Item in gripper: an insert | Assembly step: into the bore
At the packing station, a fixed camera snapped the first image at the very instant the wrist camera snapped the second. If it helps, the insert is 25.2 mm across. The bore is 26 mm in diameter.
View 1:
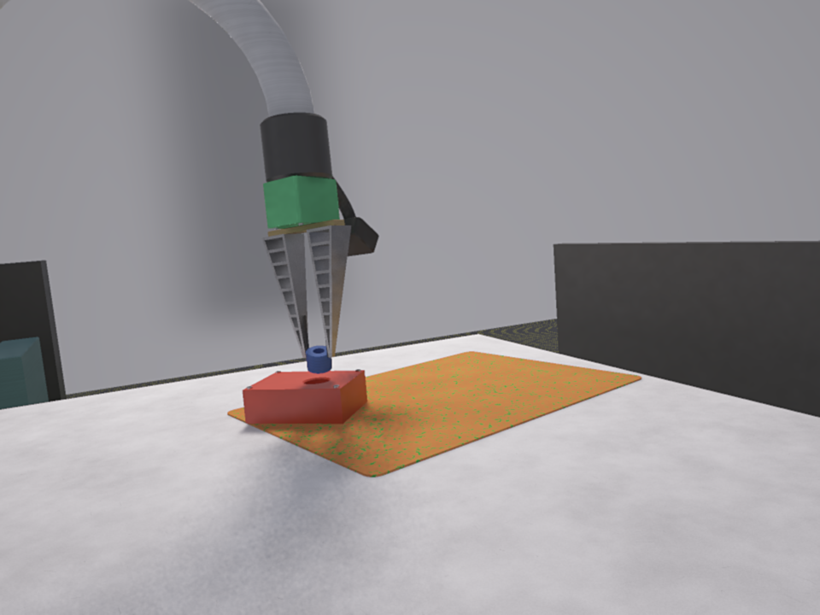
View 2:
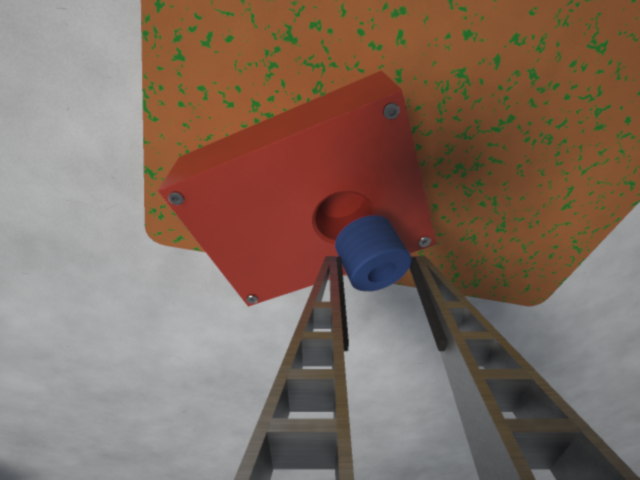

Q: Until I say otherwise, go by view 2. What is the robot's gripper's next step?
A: Tilt the insert's rear end 10 deg left and 14 deg toward the camera, pivoting on its leading end. Move the insert 0.60 cm left and 0.19 cm toward the camera. Then push it straight in.
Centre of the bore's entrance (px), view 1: [316, 380]
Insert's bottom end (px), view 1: [319, 367]
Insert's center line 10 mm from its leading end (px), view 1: [319, 358]
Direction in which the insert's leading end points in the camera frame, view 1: [-0.01, 0.92, 0.40]
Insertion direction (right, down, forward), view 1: [0.08, 0.99, 0.13]
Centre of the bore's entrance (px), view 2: [344, 219]
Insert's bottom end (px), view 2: [363, 237]
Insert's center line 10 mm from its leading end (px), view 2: [373, 255]
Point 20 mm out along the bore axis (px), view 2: [350, 247]
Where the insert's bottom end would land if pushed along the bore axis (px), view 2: [358, 219]
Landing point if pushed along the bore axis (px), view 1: [321, 381]
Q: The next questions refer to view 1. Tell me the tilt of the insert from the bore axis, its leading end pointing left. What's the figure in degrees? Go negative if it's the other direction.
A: 2
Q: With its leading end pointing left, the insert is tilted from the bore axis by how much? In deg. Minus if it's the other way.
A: 2
